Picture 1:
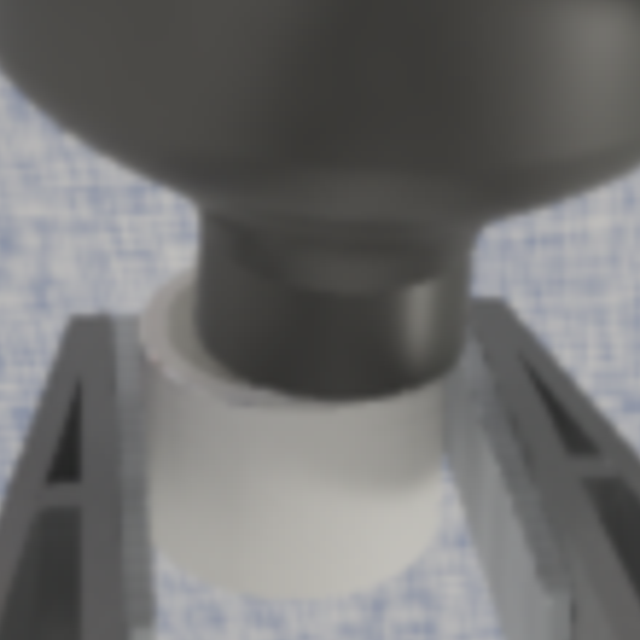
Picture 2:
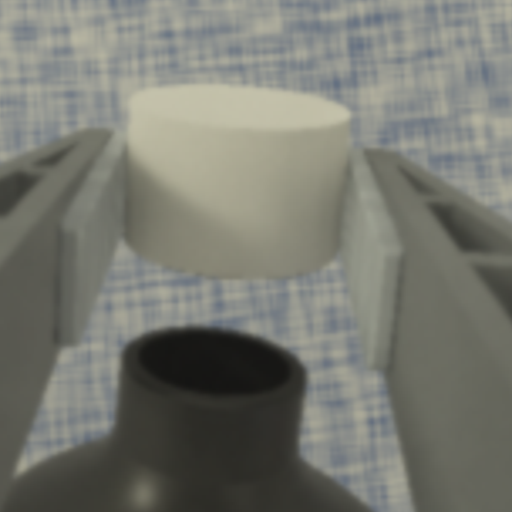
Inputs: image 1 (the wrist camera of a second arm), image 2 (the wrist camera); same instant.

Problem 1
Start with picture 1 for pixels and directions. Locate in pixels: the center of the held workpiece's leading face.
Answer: (293, 320)
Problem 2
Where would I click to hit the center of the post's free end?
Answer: (329, 327)
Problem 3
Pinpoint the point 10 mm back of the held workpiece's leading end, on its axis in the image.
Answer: (291, 418)
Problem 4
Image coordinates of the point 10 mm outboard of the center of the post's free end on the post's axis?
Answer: (321, 436)
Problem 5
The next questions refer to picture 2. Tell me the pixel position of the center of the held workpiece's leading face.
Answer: (230, 243)
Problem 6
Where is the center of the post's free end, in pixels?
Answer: (214, 361)
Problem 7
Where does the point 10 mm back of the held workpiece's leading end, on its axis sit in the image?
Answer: (235, 169)
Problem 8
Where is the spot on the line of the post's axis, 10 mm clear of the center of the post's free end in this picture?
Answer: (223, 281)
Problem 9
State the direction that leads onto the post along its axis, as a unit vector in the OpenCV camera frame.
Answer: [-0.10, 0.97, 0.22]
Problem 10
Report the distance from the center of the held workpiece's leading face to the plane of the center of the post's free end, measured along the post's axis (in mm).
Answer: 9.4
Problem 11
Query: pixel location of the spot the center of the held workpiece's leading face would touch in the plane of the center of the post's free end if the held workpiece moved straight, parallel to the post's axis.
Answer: (222, 310)
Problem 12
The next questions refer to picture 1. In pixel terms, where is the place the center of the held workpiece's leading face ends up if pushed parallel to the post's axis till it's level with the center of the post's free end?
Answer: (300, 226)
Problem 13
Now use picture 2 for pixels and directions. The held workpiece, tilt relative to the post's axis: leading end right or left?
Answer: right
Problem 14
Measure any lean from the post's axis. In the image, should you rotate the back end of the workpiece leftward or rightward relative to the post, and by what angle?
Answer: Rightward, 2°
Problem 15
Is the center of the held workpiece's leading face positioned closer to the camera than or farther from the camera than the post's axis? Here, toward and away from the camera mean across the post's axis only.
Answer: farther
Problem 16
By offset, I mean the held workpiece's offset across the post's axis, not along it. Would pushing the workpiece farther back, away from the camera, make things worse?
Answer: Yes
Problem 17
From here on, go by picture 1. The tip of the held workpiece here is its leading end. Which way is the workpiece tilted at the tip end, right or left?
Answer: Left
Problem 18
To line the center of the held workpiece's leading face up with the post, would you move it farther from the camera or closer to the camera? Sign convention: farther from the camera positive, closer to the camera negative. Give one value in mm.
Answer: -16.4
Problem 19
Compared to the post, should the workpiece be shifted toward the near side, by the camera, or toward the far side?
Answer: Toward the near side, 16.4 mm.
